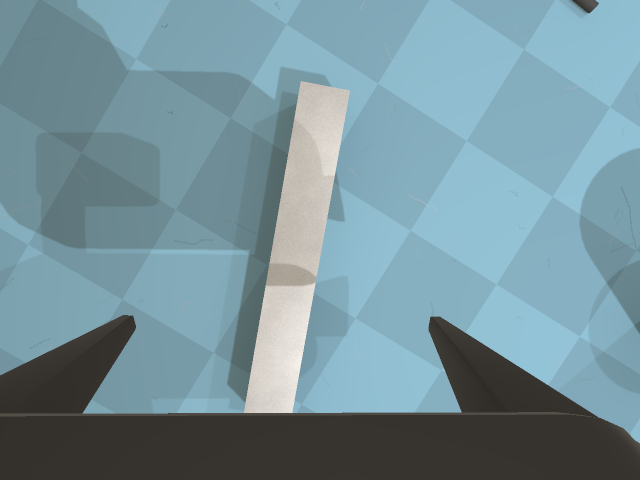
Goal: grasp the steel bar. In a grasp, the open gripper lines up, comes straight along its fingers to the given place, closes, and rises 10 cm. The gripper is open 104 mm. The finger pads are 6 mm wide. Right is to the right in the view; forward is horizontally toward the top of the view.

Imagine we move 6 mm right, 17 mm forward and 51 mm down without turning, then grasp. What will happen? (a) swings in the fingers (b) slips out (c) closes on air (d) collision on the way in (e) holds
e

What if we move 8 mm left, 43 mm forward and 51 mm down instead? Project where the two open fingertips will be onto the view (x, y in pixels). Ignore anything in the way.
(173, 207) and (378, 209)

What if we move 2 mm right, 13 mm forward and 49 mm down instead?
(191, 265) and (397, 267)
